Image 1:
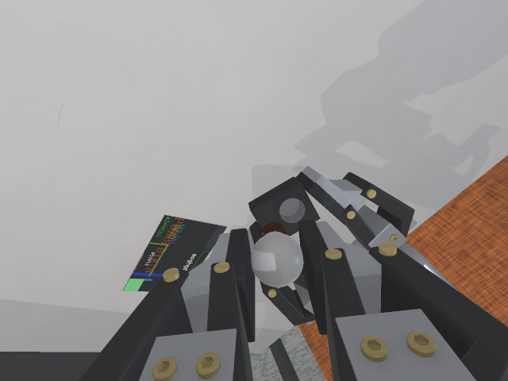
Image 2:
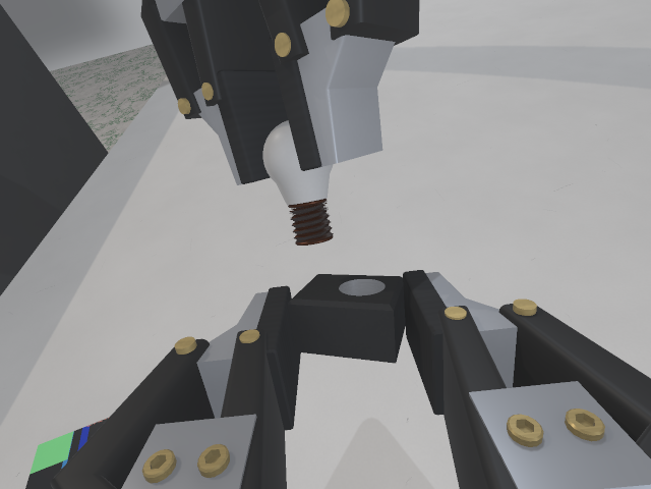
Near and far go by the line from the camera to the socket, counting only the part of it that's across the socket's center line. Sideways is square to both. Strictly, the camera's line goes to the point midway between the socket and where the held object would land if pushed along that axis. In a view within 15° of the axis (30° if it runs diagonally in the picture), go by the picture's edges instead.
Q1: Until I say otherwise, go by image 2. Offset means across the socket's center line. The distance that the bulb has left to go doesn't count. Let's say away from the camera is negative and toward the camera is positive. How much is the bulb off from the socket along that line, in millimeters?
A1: -5 mm
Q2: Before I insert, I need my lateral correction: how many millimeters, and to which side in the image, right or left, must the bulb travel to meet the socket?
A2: 13 mm, right
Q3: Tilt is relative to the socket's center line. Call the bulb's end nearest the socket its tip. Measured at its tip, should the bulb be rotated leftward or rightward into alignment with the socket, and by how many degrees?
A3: Leftward, 5°
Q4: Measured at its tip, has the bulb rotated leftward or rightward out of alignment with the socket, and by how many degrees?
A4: Rightward, 5°
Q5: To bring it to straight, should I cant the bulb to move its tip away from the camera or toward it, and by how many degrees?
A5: Tip away from the camera, 3°
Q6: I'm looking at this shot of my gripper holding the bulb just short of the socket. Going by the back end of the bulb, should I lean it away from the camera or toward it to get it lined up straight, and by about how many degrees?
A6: Toward the camera, 3°
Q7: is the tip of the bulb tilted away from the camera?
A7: no
